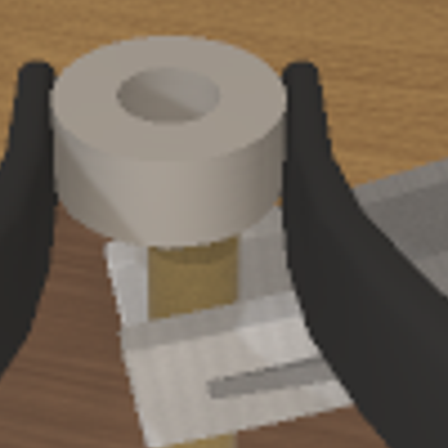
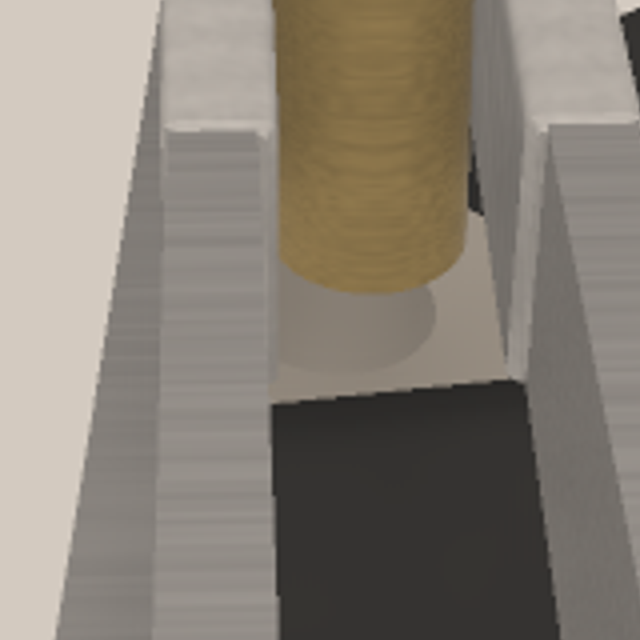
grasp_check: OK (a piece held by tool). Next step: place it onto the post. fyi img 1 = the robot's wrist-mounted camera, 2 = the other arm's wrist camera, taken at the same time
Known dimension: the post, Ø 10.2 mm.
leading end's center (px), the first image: [168, 179]
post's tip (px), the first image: [193, 235]
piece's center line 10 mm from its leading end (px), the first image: [168, 102]
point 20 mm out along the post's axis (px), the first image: [193, 84]
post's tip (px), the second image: [367, 230]
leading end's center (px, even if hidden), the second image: [336, 308]
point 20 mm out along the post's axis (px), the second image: [363, 525]
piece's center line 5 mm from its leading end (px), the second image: [334, 381]
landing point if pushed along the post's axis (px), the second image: [336, 201]
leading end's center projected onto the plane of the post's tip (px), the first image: [169, 229]
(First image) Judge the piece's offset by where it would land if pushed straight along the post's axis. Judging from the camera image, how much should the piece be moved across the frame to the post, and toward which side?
2.6 mm toward the right
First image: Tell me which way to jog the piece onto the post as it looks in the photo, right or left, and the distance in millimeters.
Right, 2.6 millimeters
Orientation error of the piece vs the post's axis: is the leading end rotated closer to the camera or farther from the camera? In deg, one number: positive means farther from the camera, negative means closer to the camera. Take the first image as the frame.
-1
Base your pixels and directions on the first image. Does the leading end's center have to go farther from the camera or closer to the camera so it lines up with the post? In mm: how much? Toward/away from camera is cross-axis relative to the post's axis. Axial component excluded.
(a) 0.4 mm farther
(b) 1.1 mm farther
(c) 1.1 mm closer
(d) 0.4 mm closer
c
